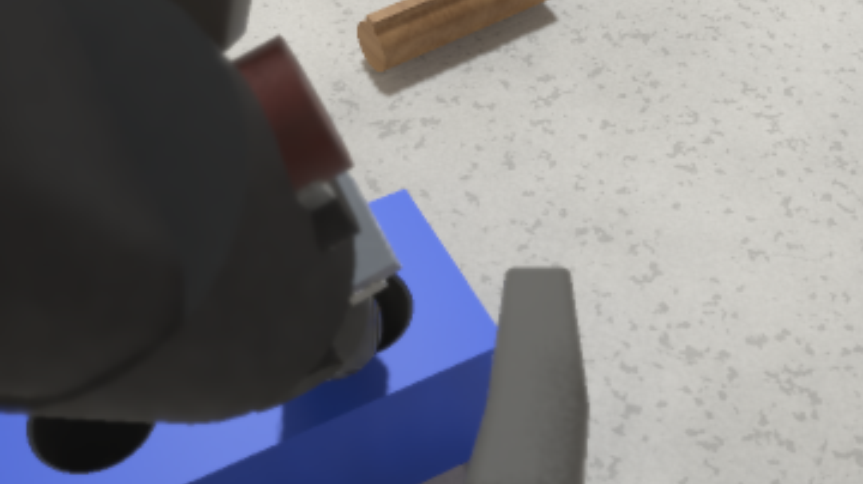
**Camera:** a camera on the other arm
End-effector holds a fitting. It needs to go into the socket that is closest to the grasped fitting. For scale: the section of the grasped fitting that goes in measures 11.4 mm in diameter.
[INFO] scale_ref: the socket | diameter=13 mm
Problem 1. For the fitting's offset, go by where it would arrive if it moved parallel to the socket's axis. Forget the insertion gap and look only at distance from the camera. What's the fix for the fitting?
Move it away from the camera.
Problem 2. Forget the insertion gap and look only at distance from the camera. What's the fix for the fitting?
Move it away from the camera.
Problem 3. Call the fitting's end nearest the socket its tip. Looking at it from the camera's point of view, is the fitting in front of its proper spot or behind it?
front
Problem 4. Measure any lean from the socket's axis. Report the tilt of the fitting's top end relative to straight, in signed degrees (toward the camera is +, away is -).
+30.0°
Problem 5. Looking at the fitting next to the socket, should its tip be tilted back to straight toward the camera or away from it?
Its tip should be tilted back toward the camera.
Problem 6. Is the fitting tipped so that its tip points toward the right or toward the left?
Its tip points toward the right.
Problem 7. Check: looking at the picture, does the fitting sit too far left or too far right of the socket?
Too far left
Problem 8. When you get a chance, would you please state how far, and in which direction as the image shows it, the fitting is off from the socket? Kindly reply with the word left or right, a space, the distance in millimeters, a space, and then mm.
left 2.6 mm
